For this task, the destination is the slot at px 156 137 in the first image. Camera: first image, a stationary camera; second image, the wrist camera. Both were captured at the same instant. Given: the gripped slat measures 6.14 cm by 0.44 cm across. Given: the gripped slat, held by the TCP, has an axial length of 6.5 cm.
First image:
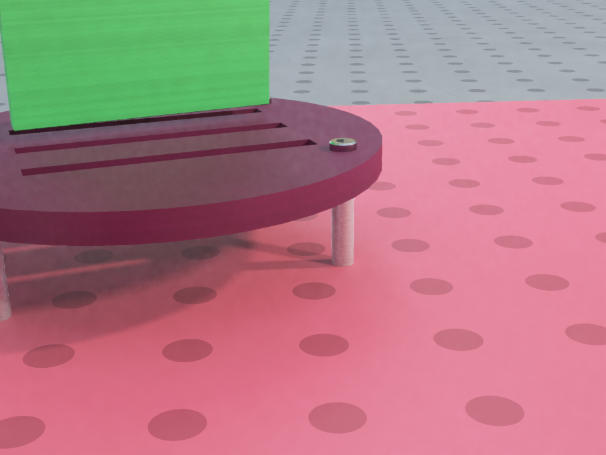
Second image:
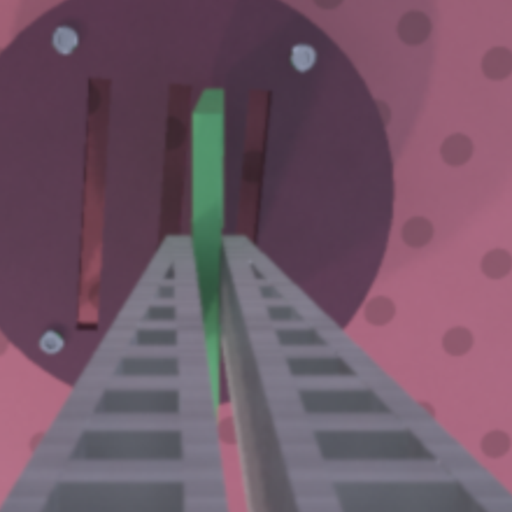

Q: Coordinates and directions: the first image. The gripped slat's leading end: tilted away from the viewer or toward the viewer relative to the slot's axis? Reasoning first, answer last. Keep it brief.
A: If it were straight, the gripped slat would be seen about 78° from end-on
It's seen about 74° from end-on
Its rear end leans 78 - 74 = 4° toward the viewer, so its leading end points away from the viewer
So: Away
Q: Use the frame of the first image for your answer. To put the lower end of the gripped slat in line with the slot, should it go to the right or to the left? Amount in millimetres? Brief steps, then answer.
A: Leading end at (146, 114), slot at (156, 137)
Gap along the axis ≈ 3.3 mm
Pushed straight in, it lands at (147, 128)
Its miss has a component of 8.4 px to the left
Scale that way ≈ 4.33 px/mm
Offset = 8.4 / 4.33 = 1.9 mm
So: 1.9 mm right
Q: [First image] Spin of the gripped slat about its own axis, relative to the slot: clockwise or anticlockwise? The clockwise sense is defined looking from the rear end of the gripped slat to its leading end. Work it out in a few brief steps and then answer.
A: Across its leading end, its midline runs from (12, 128) to (265, 102)
Matched to the slot, that would run from (11, 126) to (268, 104)
So it's rolled about 4° anticlockwise
So: Anticlockwise
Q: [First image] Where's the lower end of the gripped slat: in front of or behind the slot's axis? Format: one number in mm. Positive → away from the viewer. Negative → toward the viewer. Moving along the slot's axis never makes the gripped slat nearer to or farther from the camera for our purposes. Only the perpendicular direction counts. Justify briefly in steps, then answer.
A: Leading end at (146, 114), slot at (156, 137)
Gap along the axis ≈ 3.3 mm
Pushed straight in, it lands at (147, 128)
Its miss has a component of 9.3 px away from the viewer
Scale that way ≈ 0.95 px/mm
Offset = 9.3 / 0.95 = 9.8 mm
So: 9.8
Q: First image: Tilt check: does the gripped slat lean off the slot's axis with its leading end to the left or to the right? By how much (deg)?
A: 1° left
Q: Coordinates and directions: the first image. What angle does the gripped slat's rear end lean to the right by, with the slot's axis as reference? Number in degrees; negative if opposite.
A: 1
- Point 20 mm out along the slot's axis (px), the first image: (150, 48)
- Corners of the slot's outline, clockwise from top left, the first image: (14, 148), (280, 122), (288, 126), (15, 153)
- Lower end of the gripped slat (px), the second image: (212, 219)
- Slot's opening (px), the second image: (170, 214)
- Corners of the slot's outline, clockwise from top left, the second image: (169, 83), (191, 85), (172, 336), (151, 334)
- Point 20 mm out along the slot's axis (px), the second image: (172, 232)
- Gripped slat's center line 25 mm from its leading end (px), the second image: (210, 244)
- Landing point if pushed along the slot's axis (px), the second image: (211, 216)
